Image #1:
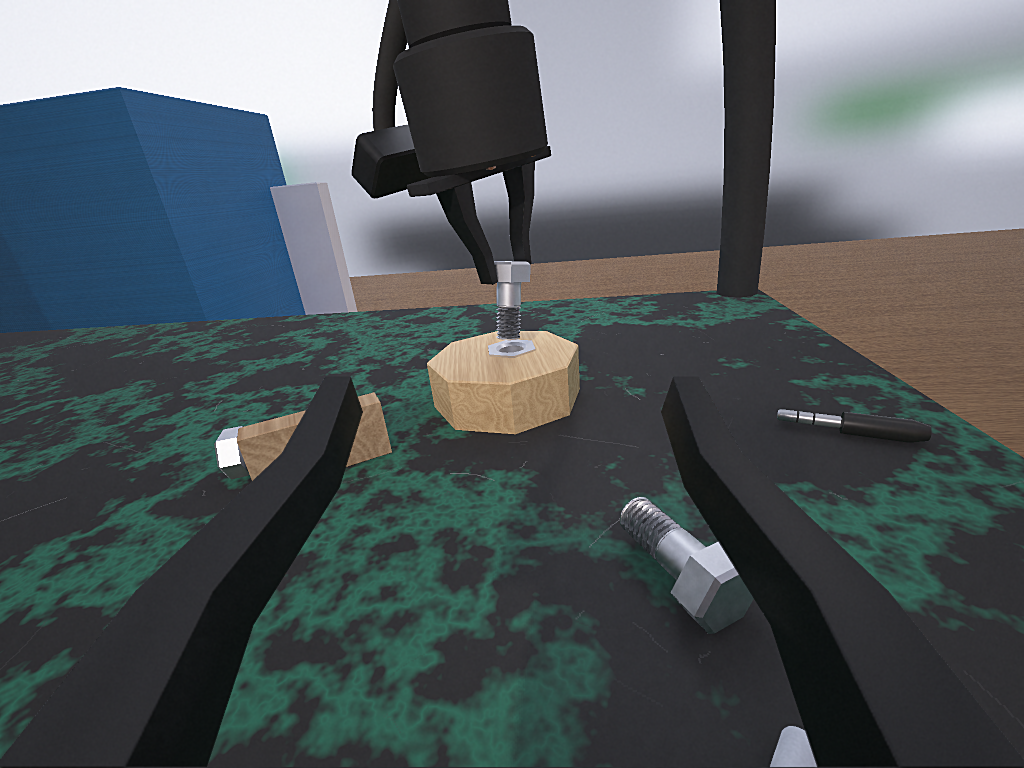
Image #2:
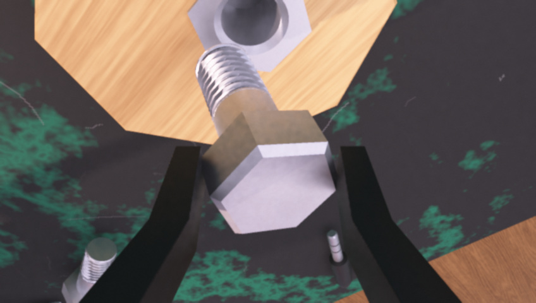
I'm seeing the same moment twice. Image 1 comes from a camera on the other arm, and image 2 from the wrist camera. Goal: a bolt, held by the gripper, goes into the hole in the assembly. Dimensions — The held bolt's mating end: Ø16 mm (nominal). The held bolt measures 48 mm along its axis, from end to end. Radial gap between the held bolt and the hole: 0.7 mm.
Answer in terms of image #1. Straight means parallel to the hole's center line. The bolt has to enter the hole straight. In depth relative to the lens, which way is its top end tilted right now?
Away from the lens

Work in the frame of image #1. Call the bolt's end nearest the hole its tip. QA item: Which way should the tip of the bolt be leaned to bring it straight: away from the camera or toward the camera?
The tip should be leaned 8° away from the camera.

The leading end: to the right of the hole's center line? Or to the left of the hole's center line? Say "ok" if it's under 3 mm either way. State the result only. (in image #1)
ok

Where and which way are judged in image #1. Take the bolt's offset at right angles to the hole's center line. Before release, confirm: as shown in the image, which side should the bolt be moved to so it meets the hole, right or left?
Right

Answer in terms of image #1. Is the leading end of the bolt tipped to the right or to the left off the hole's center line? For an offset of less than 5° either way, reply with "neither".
left

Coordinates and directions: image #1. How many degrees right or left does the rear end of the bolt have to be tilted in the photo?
6° left.

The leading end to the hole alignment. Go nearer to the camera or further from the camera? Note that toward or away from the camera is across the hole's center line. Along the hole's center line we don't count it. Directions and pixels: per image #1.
further

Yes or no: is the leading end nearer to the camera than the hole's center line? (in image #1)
yes
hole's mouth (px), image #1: [511, 347]
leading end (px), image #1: [508, 338]
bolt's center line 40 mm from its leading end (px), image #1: [509, 275]
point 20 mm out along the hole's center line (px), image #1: [508, 319]
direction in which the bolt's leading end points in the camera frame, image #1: [-0.01, 0.96, 0.27]
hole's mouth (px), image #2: [251, 22]
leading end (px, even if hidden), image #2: [223, 67]
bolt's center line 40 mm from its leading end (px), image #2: [268, 166]
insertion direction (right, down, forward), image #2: [-0.14, -0.70, 0.70]
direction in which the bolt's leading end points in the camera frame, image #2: [-0.31, -0.66, 0.68]
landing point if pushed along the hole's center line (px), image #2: [220, 47]
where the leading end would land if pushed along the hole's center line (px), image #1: [509, 353]
